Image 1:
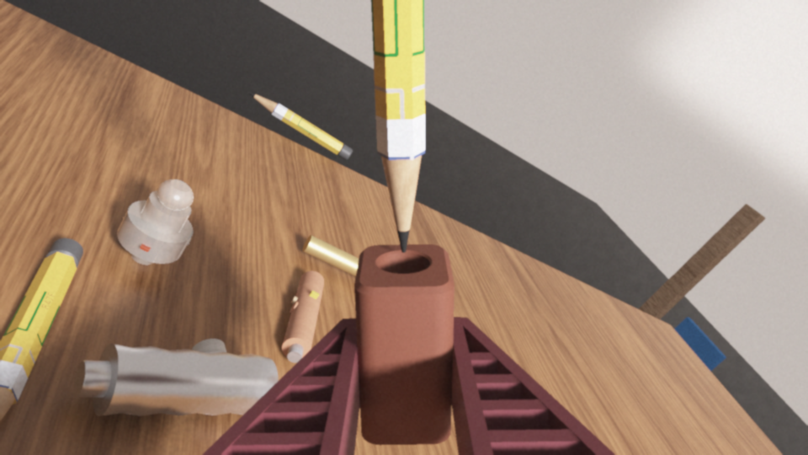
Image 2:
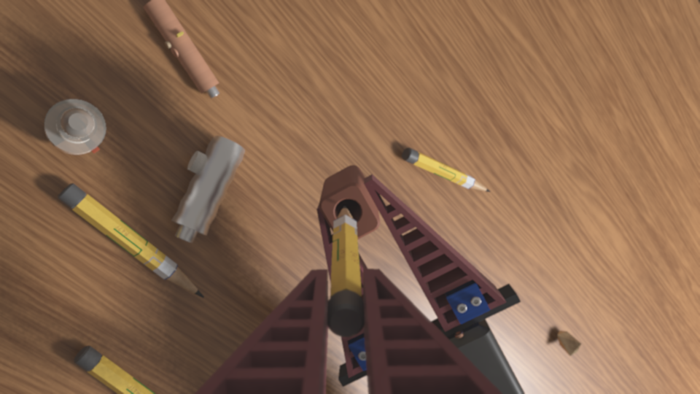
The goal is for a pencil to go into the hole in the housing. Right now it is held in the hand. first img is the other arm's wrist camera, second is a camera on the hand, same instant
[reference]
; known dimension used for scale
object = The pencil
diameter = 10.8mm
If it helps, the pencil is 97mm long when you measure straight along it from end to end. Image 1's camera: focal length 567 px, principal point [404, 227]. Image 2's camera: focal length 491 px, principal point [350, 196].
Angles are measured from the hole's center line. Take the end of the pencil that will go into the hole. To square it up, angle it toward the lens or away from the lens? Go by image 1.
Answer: Toward the lens
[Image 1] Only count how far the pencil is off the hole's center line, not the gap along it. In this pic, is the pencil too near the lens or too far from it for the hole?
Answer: Too far
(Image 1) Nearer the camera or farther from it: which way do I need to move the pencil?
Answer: Nearer the camera.
